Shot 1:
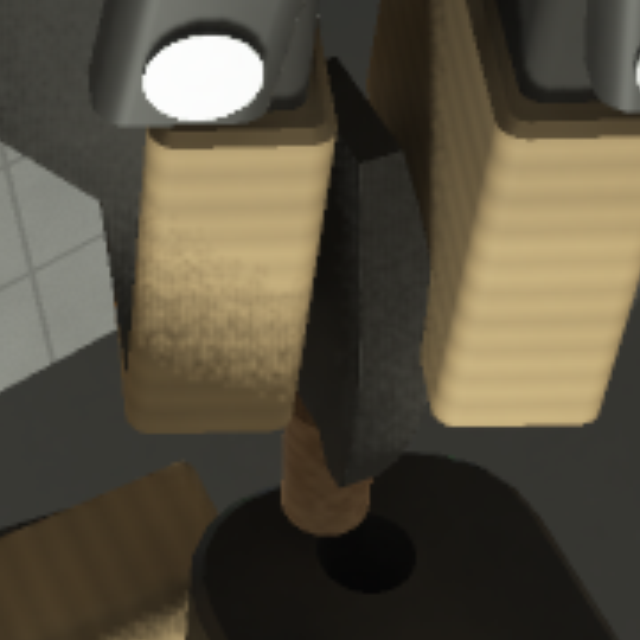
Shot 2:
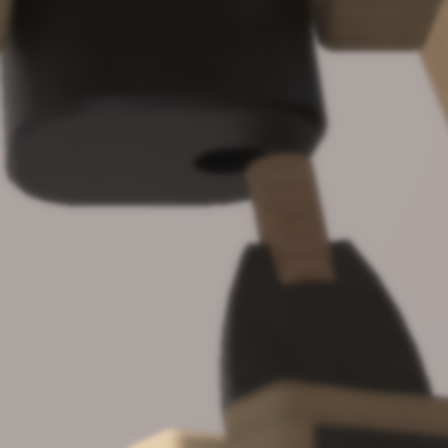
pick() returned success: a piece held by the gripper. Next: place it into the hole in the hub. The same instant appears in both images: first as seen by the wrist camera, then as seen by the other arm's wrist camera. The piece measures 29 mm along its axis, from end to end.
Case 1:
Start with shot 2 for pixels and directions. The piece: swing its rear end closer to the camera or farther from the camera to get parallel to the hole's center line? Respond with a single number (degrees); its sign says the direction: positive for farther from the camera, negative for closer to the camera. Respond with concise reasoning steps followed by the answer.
Tip at (279, 166)
10 mm back along its center line: (306, 307)
If it were straight, that would be at (299, 308)
The difference has a component of 1.0 px closer to the camera
At about 4.37 px/mm, that's 1.0 / 4.37 = 0.2 mm
Its rear end leans asin(0.2 / 10) = 1° that way, so its tip points farther from the camera
Final answer: 1
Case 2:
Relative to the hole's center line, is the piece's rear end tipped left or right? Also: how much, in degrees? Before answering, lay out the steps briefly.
Tip at (279, 166)
10 mm back along its center line: (306, 307)
If it were straight, that would be at (299, 308)
The difference has a component of 7.3 px right
At about 15.59 px/mm, that's 7.3 / 15.59 = 0.5 mm
Its rear end leans asin(0.5 / 10) = 3° that way, so its tip points left
Final answer: right, 3 degrees
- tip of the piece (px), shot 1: (324, 502)
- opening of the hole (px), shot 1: (366, 552)
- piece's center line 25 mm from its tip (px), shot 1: (344, 169)
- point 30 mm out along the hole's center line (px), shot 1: (431, 156)
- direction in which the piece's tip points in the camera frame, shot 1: [0.12, 0.70, 0.71]
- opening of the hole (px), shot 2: (229, 160)
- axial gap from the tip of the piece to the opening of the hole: 0.8 mm
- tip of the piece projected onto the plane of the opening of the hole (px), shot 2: (277, 155)
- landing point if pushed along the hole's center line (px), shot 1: (323, 512)
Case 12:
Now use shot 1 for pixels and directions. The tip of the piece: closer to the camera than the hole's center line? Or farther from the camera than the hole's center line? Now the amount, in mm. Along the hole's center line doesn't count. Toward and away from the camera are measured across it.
farther, 2.1 mm
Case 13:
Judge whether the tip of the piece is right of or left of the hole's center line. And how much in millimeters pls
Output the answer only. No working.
left, 2.5 mm
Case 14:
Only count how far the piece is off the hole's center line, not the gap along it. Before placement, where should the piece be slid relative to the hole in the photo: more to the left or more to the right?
It should be slid more to the right.
